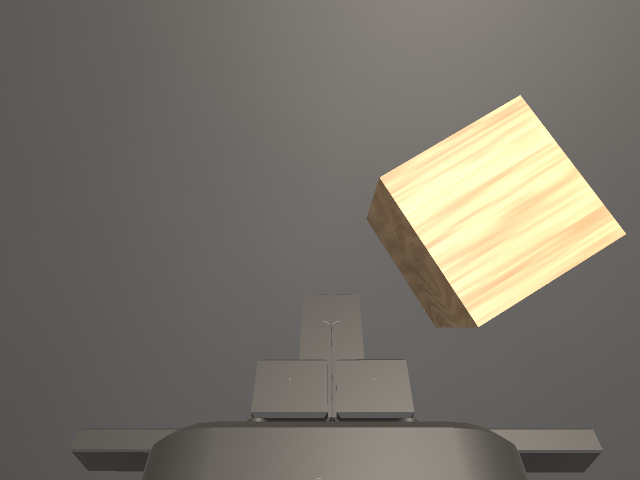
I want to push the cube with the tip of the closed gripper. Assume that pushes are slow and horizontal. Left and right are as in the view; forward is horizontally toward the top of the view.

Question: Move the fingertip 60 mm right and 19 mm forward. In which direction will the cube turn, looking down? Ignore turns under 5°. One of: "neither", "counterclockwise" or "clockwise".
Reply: counterclockwise

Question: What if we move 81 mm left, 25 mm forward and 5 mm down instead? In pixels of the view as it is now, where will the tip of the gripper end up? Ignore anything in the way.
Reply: [107, 240]

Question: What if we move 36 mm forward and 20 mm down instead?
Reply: [330, 221]

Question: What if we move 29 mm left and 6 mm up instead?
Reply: [242, 309]
